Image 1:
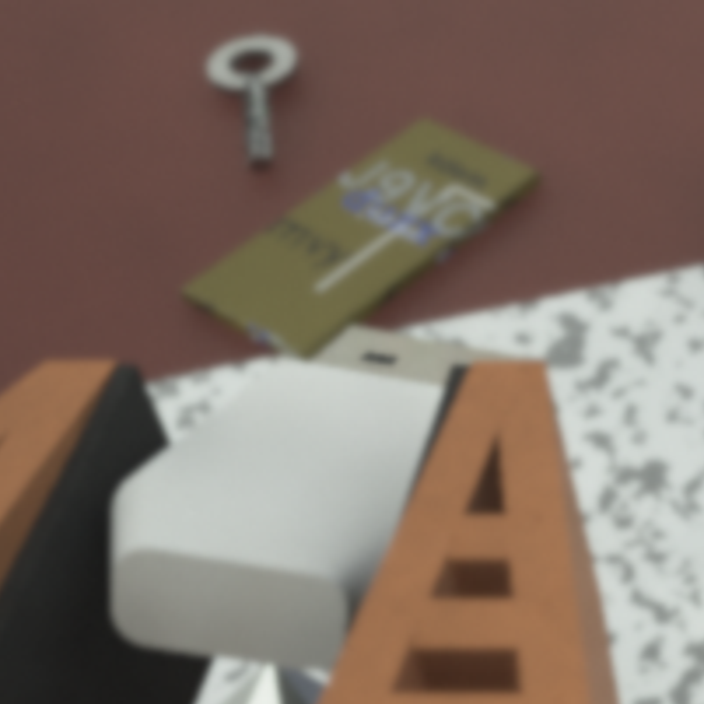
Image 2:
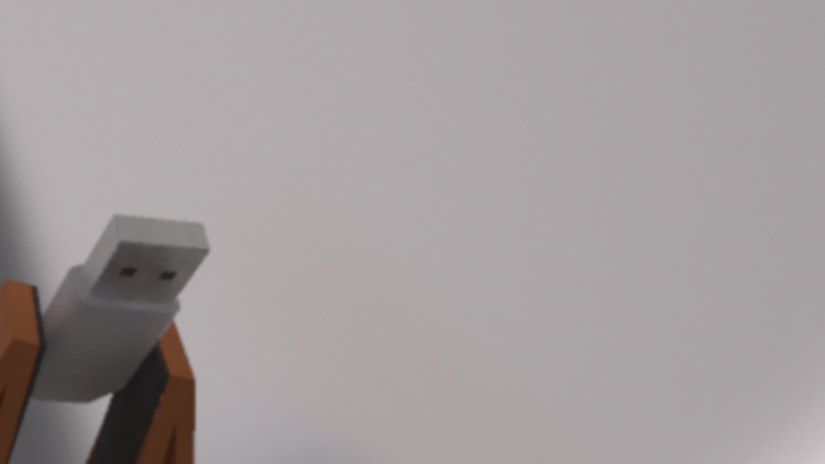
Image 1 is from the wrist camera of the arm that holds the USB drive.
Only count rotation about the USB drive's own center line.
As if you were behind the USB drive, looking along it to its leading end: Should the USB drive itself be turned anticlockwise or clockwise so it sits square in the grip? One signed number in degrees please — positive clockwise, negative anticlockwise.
-11
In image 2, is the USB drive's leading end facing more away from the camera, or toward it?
Toward
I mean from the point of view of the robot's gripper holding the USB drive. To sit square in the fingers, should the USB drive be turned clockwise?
No
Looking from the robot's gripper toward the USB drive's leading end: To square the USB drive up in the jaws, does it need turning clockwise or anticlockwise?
Anticlockwise
